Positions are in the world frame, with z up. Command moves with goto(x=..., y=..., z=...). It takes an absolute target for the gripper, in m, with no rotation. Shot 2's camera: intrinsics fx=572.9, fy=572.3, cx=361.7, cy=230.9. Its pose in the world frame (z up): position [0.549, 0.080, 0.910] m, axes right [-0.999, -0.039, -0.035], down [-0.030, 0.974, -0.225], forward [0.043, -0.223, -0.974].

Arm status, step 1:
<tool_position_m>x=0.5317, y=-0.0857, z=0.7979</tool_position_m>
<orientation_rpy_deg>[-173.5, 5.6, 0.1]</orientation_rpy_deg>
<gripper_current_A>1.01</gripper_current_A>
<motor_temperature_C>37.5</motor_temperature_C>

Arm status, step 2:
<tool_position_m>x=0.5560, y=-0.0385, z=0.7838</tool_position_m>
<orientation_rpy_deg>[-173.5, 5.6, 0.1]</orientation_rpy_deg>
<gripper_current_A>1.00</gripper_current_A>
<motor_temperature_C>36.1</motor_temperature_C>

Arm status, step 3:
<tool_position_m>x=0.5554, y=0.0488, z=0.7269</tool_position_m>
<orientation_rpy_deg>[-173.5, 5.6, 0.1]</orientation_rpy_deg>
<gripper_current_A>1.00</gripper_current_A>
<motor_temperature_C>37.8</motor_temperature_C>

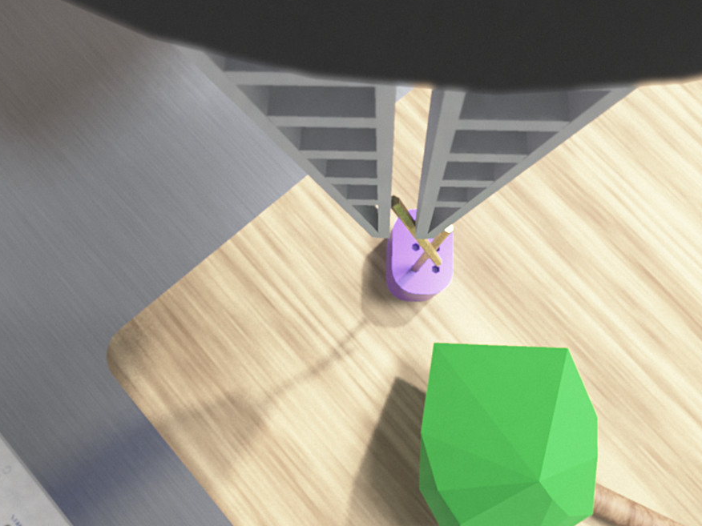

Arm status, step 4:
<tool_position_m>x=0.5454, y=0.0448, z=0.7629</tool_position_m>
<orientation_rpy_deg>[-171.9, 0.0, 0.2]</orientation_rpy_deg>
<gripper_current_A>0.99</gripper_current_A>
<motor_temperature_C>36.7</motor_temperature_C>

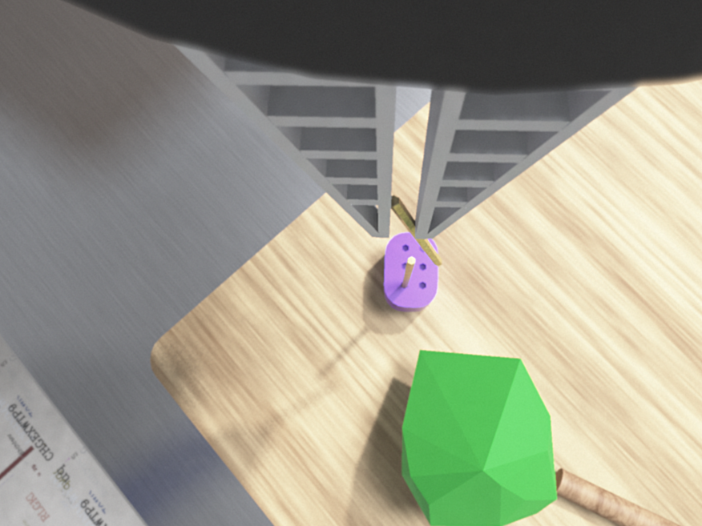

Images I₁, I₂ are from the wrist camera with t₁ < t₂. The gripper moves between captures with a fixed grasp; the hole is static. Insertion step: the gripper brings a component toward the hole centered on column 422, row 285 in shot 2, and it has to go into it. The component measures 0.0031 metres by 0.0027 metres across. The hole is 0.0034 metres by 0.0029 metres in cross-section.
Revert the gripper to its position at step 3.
goto(x=0.5554, y=0.0488, z=0.7269)
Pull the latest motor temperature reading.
36.7 C
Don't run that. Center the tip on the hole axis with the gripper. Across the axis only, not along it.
goto(x=0.5463, y=0.0439, z=0.7629)
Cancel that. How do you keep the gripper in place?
goto(x=0.5454, y=0.0448, z=0.7629)
